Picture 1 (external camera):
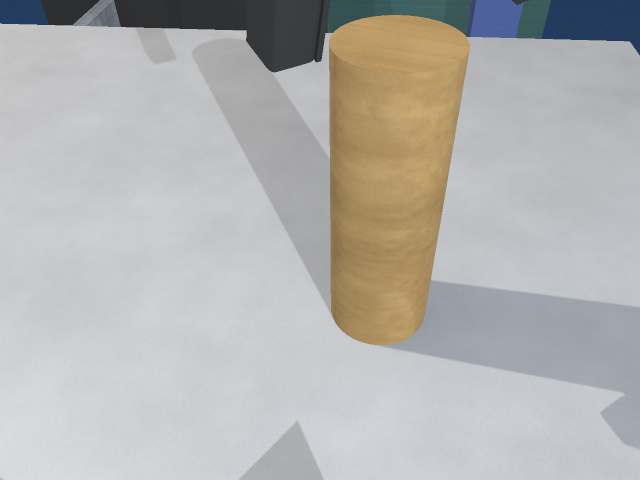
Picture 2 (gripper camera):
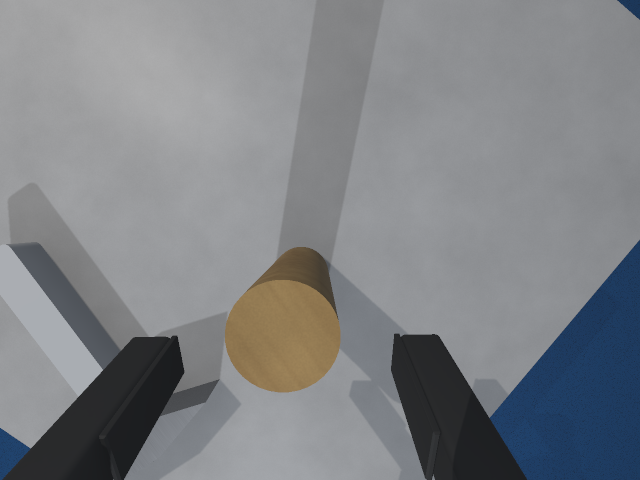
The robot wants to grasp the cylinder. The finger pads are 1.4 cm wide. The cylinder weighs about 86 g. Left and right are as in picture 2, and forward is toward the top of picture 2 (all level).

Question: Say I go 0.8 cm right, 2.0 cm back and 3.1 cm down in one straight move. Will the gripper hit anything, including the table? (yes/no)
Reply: no
